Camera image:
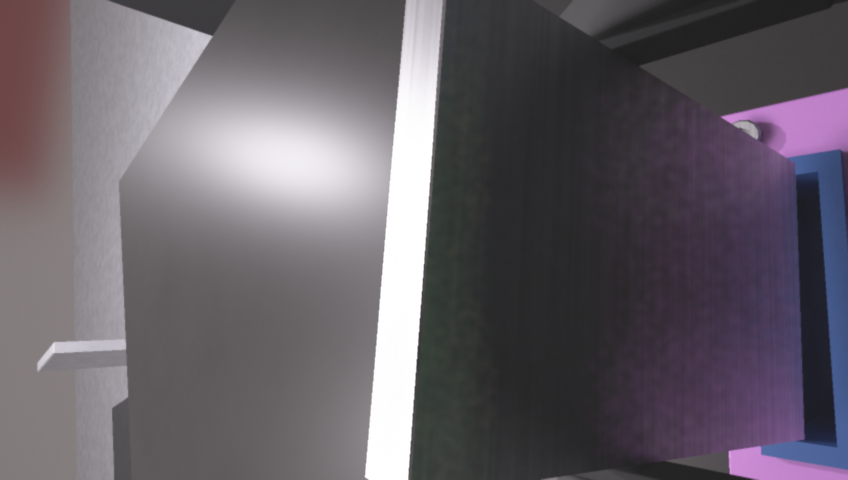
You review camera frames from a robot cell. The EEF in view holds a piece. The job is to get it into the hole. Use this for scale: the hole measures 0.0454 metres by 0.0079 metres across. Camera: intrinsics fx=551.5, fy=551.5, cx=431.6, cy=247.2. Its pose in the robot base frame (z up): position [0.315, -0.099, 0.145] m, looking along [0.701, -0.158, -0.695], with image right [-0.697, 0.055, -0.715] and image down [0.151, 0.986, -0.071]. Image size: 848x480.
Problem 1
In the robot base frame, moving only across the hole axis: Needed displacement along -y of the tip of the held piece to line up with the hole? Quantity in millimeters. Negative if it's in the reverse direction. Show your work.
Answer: Move right ≈ 1.0 mm, along [-1.00, 0.08, 0.00]
Move down in the image ≈ 1.6 mm, along [0.08, 1.00, 0.00]
y: 1.0 × 0.08 + 1.6 × 1.0 = 1.7 mm
Answer: -1.7
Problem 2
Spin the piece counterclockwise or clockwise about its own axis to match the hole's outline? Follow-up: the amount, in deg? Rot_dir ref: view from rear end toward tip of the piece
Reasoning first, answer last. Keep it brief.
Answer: Across its tip, its midline runs from x=775, y=167 to x=783, y=435
Matched to the hole, that would run from x=775, y=167 to x=783, y=435
So it's rolled about 0°
Answer: 0°
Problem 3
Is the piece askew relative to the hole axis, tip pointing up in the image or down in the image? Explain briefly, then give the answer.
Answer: Tip at x=779, y=296
50 mm back along its center line: x=589, y=251
If it were straight, that would be at x=639, y=291
The difference has a component of 42.8 px up in the image
At about 9.67 px/mm, that's 42.8 / 9.67 = 4.4 mm
Its rear end leans asin(4.4 / 50) = 5° that way, so its tip points down in the image
Answer: Down
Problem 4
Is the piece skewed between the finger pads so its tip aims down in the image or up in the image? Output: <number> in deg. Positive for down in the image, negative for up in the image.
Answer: 6
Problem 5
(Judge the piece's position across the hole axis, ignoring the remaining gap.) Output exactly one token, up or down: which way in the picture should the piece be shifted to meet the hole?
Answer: down
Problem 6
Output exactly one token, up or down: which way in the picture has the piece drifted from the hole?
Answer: up
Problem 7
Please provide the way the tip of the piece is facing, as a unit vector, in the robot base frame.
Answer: [-0.10, 0.10, -0.99]
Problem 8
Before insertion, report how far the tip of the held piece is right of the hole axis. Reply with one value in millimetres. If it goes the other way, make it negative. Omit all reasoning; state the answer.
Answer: -1.0
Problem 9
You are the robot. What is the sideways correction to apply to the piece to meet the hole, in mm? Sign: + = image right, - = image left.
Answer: +1.0 mm
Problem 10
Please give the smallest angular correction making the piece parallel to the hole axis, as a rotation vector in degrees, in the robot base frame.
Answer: [-6, -6, 0]
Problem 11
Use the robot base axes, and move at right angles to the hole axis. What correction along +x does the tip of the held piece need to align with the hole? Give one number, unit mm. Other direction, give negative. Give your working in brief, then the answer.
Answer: Move right ≈ 1.0 mm, along [-1.00, 0.08, 0.00]
Move down in the image ≈ 1.6 mm, along [0.08, 1.00, 0.00]
x: 1.0 × -1.0 + 1.6 × 0.08 = -0.9 mm
Answer: -0.9
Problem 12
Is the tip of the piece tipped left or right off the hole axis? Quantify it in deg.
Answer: 6° right
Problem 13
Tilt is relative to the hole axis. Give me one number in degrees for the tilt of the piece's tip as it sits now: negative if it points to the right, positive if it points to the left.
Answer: -6°
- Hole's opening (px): x=799, y=306
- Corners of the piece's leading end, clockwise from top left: x=756, y=170, x=795, y=163, x=804, y=439, x=762, y=432
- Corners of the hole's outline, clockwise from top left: x=765, y=178, x=818, y=171, x=837, y=447, x=781, y=439
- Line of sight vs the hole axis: 12°
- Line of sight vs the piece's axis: 21°
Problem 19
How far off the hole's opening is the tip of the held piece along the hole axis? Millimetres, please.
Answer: Hard to tell when looking along the axis: probably 3 to 16 mm. A look from the side would help.
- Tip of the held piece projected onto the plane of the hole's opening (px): x=792, y=296
